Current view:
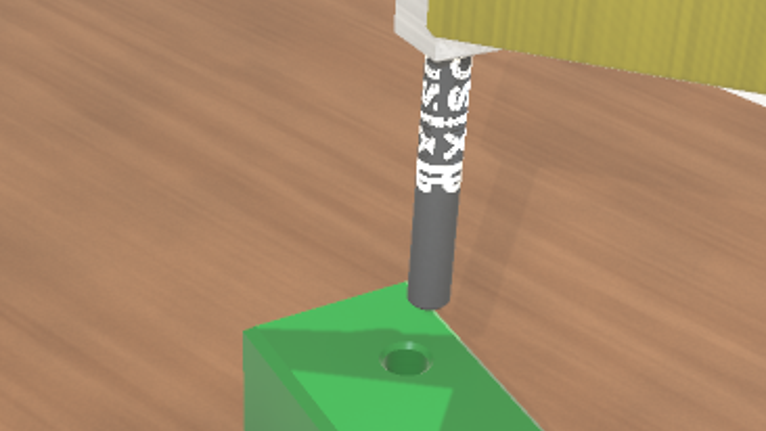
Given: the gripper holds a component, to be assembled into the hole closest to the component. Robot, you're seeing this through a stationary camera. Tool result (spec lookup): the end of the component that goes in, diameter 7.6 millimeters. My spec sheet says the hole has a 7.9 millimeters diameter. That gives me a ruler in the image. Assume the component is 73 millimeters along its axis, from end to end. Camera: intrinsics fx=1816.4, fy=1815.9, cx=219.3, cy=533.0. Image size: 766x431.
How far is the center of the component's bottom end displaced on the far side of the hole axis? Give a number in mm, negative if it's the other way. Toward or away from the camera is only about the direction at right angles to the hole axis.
7.3

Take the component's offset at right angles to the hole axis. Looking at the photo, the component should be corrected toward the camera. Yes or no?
Yes

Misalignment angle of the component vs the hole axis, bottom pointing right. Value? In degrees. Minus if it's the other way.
-1

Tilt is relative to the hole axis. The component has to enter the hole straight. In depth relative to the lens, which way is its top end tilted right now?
Away from the lens
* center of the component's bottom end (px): (428, 301)
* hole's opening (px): (406, 358)
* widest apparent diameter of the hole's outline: 44 px
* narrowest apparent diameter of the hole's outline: 27 px
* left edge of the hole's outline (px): (384, 357)
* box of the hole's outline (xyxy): [384, 344, 428, 372]
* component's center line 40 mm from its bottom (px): (446, 87)
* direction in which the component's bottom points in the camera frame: [0.00, 0.80, 0.60]
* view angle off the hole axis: 52°
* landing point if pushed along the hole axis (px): (425, 334)
